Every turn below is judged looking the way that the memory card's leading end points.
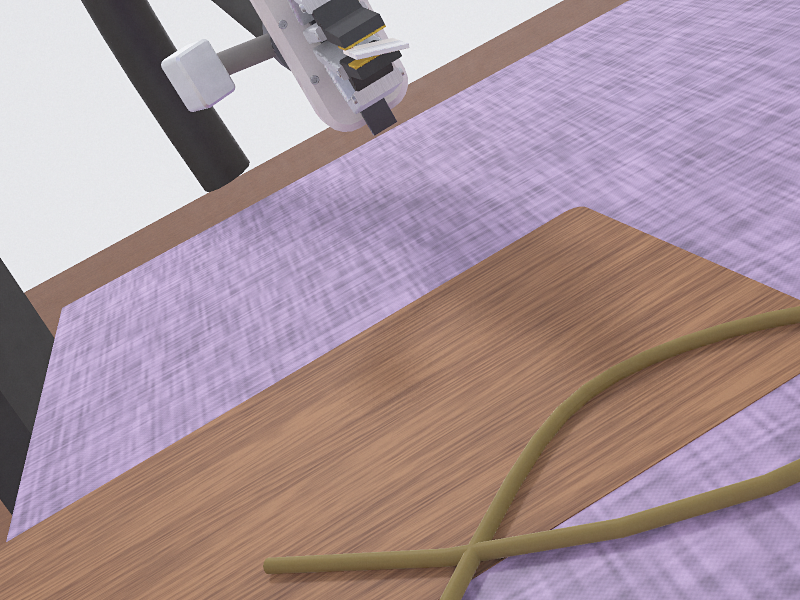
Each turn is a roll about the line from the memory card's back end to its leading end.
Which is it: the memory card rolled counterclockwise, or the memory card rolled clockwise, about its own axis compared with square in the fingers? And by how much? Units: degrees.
counterclockwise, 18.0 degrees

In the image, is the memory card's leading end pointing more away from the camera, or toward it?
toward
